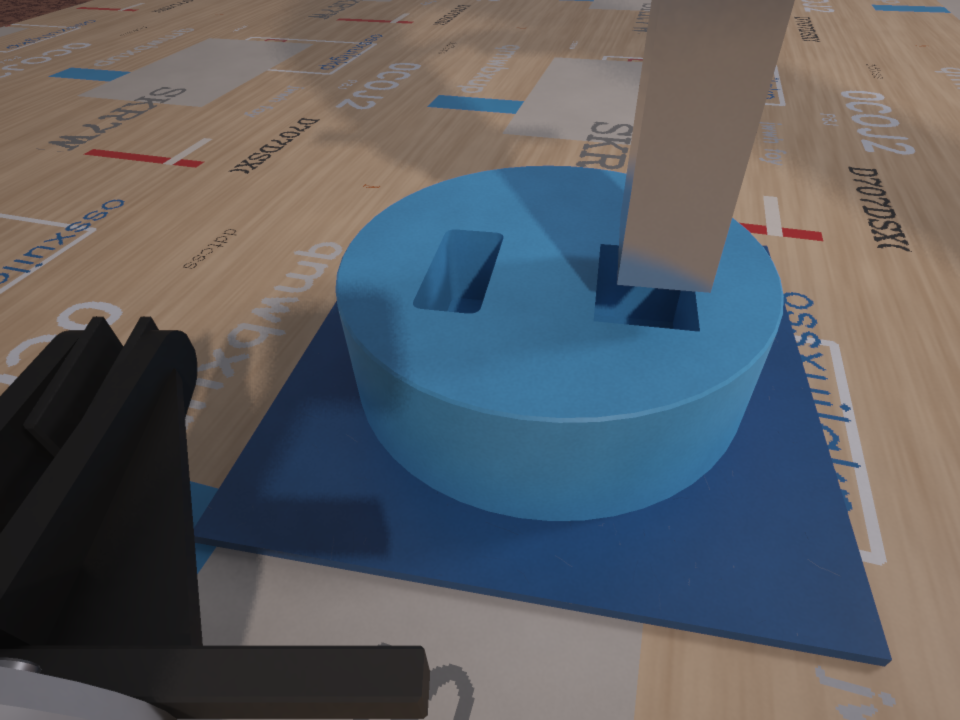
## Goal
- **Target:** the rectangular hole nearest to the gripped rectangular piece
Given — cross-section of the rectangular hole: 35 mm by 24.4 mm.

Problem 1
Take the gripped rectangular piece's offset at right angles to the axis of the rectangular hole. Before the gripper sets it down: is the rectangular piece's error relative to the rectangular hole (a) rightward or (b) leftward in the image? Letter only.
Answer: a
